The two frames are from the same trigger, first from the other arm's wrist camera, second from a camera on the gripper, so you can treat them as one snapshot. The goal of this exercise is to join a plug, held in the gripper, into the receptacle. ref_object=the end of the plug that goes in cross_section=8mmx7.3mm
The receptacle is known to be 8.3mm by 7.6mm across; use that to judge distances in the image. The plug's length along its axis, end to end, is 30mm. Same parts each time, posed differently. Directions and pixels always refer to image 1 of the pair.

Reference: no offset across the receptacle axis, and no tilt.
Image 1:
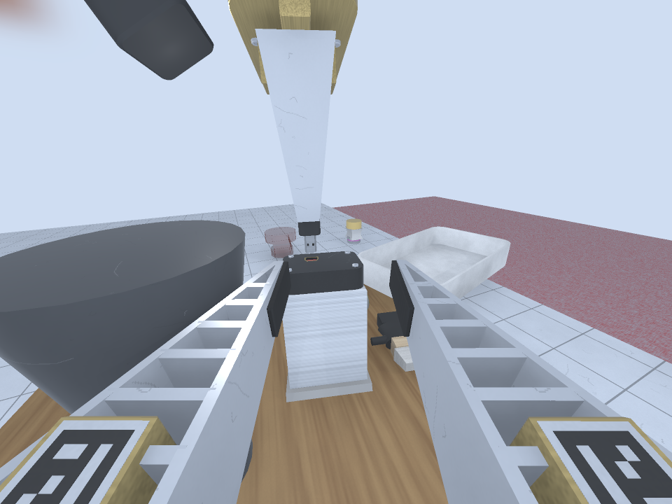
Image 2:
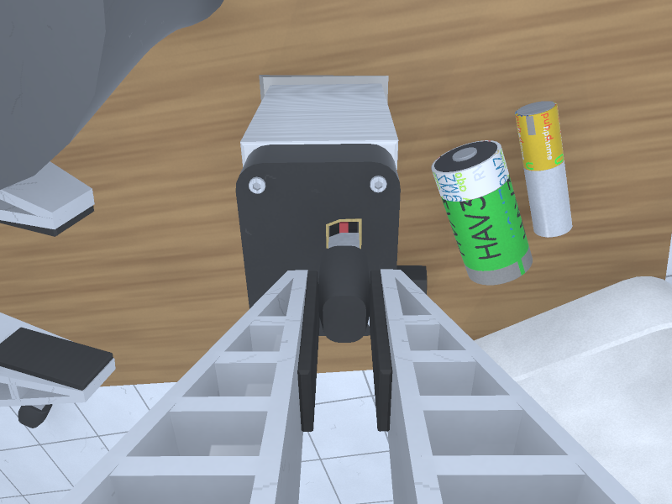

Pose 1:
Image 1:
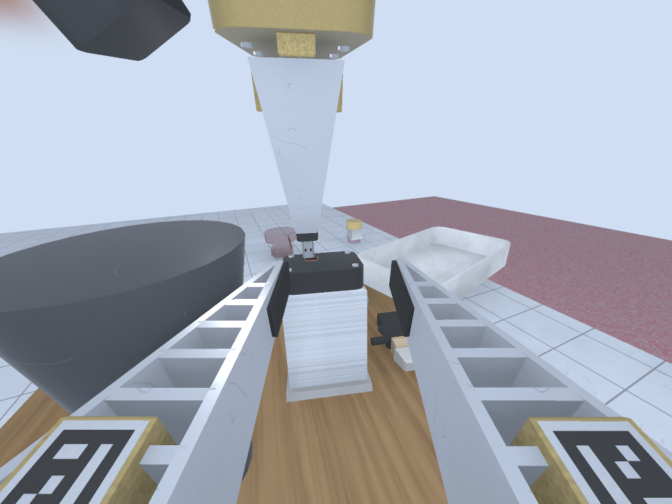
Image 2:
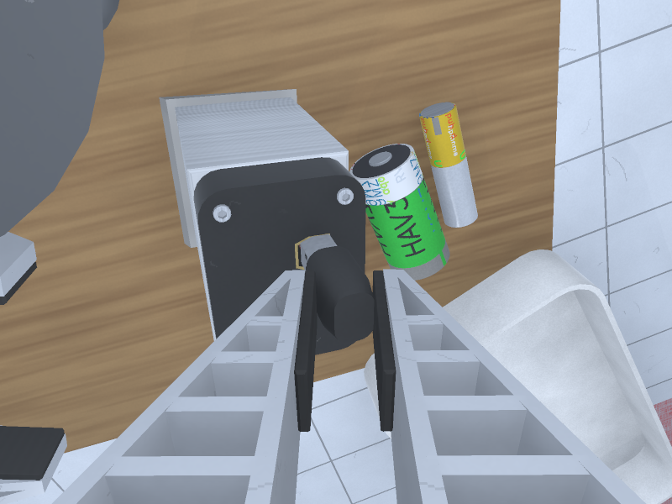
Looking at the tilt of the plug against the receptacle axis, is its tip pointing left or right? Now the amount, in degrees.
0°
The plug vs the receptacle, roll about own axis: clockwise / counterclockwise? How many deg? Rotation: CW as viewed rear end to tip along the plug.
0°
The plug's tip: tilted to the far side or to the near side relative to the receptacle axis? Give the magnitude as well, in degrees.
0°
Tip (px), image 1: (308, 256)
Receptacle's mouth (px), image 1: (311, 259)
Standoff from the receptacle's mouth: 0.18 cm

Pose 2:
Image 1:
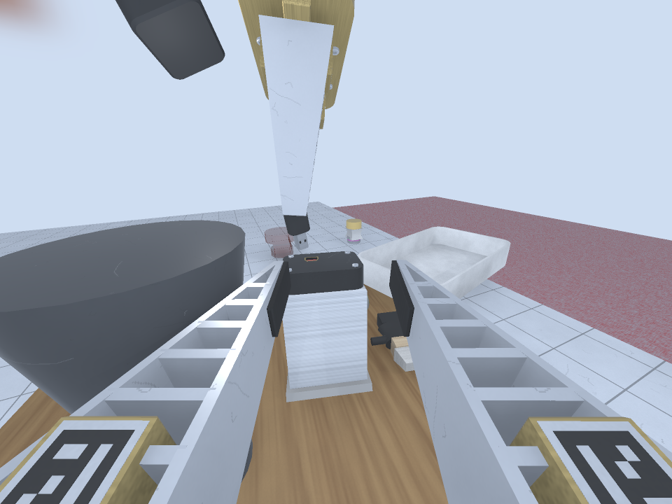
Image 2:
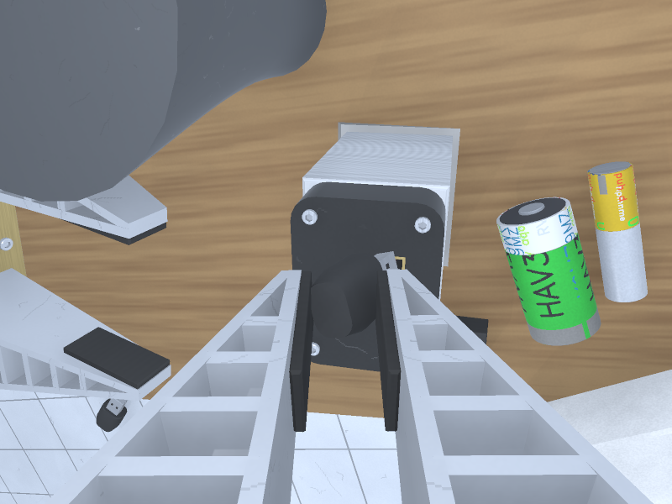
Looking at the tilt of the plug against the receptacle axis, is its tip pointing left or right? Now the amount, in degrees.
7° right
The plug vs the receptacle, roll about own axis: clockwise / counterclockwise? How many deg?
18° counterclockwise
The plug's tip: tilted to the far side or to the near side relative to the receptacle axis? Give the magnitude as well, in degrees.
14° to the far side
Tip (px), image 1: (302, 246)
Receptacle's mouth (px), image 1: (311, 259)
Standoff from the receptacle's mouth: 0.91 cm

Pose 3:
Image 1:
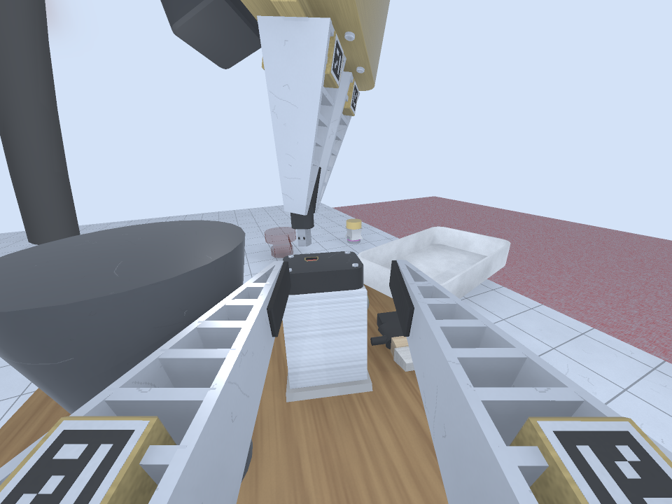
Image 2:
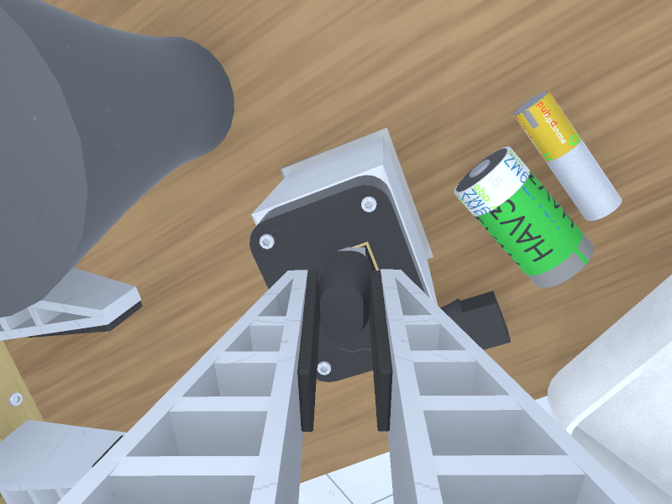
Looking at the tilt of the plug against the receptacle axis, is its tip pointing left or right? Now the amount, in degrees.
0°
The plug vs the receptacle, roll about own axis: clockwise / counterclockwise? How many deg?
21° clockwise
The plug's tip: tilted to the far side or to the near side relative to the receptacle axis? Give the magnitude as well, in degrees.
0°
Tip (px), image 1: (304, 245)
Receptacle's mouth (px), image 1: (311, 259)
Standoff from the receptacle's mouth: 1.02 cm
